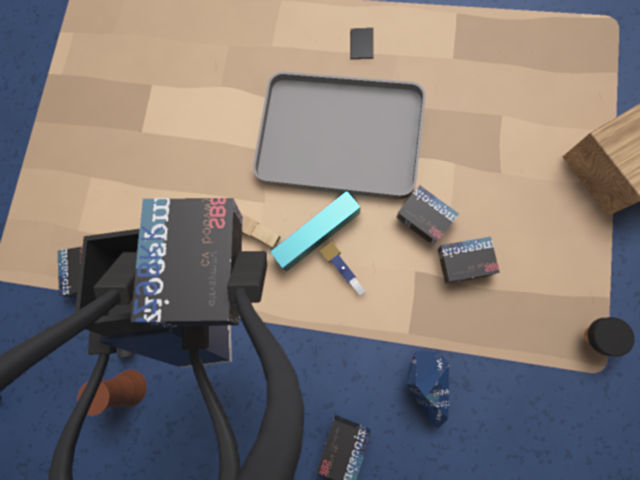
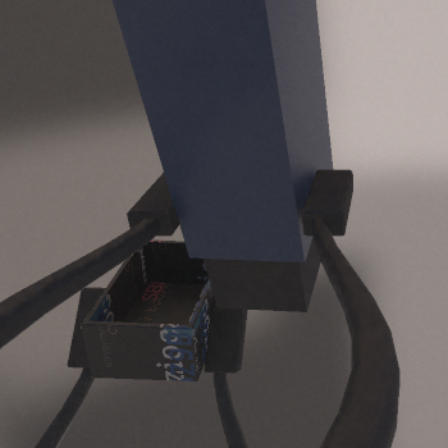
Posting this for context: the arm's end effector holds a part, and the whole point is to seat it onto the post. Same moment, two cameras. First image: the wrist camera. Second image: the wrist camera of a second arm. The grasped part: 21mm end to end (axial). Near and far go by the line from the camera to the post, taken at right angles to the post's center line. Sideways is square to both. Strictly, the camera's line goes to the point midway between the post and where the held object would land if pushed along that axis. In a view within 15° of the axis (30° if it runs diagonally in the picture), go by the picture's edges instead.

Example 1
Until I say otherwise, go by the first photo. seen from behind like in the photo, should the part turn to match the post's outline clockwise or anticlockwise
anticlockwise
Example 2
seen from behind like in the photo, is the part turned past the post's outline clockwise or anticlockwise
clockwise
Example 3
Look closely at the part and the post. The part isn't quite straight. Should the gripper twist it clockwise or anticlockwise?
anticlockwise
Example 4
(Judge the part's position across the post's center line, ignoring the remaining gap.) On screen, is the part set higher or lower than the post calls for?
higher
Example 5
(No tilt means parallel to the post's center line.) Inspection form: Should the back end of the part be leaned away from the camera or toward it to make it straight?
The back end should be leaned 9° away from the camera.
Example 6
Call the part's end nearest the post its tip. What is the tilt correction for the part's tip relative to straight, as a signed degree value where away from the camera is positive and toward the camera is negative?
-9°
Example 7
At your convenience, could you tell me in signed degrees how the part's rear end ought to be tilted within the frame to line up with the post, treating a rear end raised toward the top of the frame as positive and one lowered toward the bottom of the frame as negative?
+3°
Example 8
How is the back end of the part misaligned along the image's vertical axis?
Tilted down
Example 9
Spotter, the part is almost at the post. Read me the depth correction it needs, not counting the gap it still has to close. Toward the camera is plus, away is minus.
-31.7 mm
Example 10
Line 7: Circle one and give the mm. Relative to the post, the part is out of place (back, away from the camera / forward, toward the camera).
Forward, toward the camera, 31.7 mm
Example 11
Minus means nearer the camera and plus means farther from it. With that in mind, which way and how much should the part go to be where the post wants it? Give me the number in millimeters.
+31.7 mm
